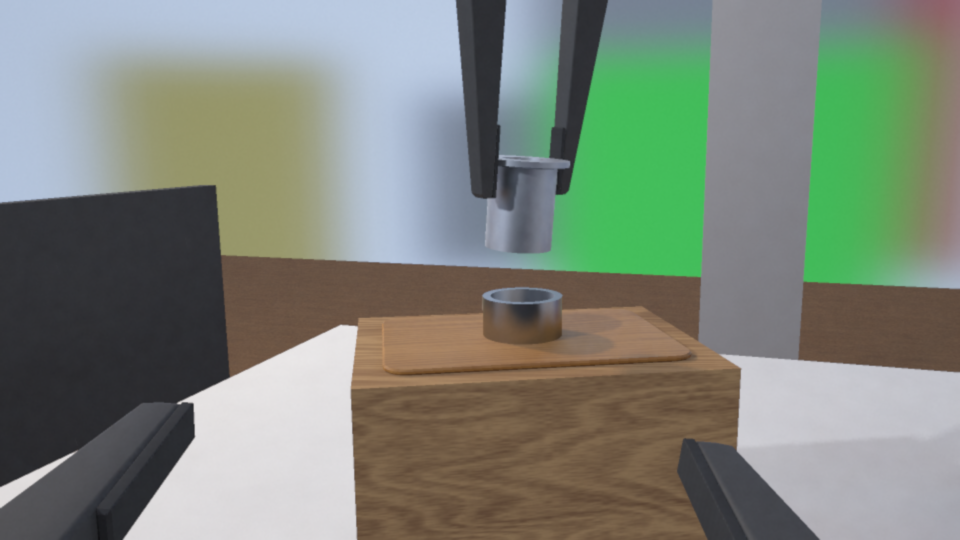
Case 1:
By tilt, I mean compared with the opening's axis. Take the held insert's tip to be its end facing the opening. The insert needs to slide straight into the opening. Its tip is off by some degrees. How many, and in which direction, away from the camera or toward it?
2 degrees, away from the camera.
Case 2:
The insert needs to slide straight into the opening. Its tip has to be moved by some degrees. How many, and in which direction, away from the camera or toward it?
2 degrees, toward the camera.
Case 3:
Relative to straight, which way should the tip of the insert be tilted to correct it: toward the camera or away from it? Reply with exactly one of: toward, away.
toward
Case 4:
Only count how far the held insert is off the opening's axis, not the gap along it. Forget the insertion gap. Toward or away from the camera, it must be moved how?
Away from the camera
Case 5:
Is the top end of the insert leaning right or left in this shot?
Right.
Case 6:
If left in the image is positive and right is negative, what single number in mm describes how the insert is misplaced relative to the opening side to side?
+2 mm
